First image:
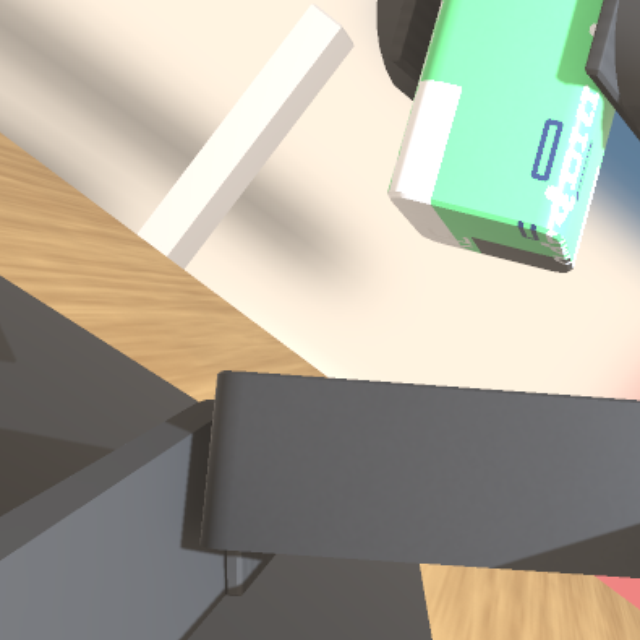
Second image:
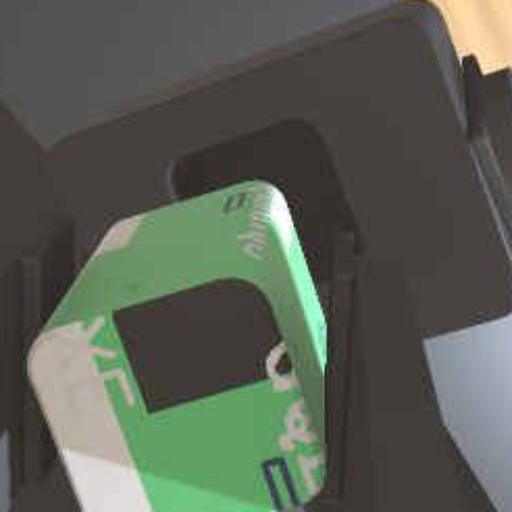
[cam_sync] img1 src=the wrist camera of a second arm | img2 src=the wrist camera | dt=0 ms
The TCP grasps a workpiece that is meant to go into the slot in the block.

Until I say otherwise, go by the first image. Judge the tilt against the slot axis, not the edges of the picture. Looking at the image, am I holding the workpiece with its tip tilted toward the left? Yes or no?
Yes

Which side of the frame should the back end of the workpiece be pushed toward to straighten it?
Left

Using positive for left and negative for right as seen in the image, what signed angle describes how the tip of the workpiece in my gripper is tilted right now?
10°

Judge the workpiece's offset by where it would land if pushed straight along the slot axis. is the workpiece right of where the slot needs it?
no

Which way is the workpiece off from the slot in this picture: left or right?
left

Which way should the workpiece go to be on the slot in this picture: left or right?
right

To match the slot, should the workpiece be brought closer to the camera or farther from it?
Farther

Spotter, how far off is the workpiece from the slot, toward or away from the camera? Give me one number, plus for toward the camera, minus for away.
+1.1 mm
